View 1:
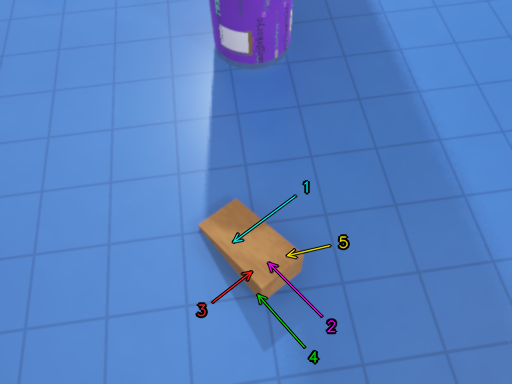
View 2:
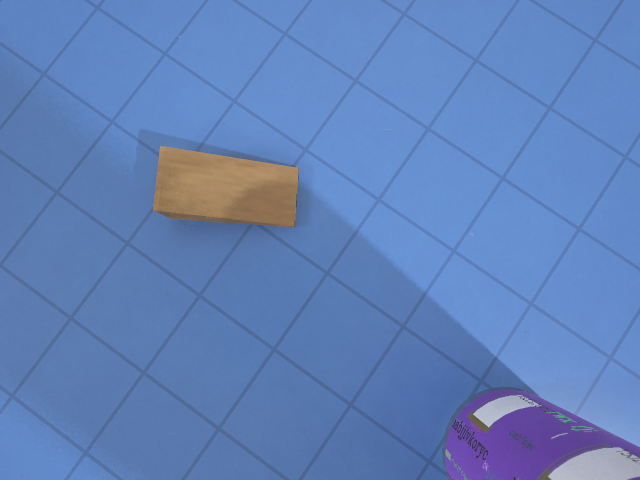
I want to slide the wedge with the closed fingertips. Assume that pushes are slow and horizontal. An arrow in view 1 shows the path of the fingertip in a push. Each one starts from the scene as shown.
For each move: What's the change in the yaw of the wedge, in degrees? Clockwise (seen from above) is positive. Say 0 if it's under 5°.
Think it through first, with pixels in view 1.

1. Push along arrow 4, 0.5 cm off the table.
Center of mass: (256, 252)
Path: (304, 347) to (258, 295)
Looking along the push, its line passes 1.3 cm left of the center of mass.
Pushing on the left turns it clockwise.
Answer: 12

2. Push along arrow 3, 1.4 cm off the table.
Center of mass: (256, 252)
Path: (212, 302) to (251, 272)
Looking along the push, its line passes 0.9 cm right of the center of mass.
Pushing on the right turns it counterclockwise.
Answer: -11

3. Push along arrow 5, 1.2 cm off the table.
Center of mass: (256, 252)
Path: (330, 245) to (287, 255)
Looking along the push, its line passes 0.7 cm left of the center of mass.
Pushing on the left turns it clockwise.
Answer: 11
